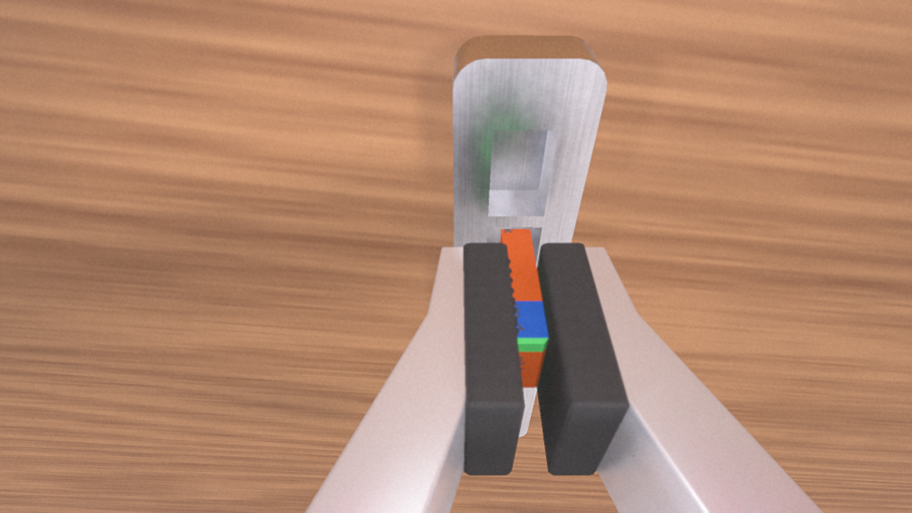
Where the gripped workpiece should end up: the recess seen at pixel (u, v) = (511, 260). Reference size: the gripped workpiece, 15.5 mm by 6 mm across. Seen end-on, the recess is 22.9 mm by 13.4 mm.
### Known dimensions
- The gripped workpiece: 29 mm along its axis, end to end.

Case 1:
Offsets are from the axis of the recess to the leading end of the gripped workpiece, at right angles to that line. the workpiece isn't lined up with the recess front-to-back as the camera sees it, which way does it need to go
back, away from the camera
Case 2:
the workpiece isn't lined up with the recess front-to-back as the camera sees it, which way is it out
forward, toward the camera
